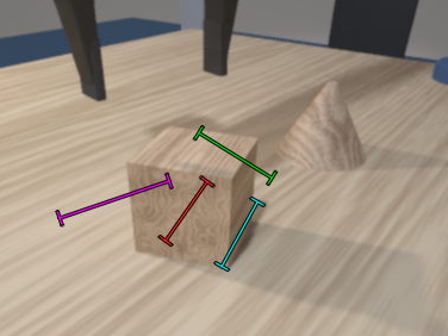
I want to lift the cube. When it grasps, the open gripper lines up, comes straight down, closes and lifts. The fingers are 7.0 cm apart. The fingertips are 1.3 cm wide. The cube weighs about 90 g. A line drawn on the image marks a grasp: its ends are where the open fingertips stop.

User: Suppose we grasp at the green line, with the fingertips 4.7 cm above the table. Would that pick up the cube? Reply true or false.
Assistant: false
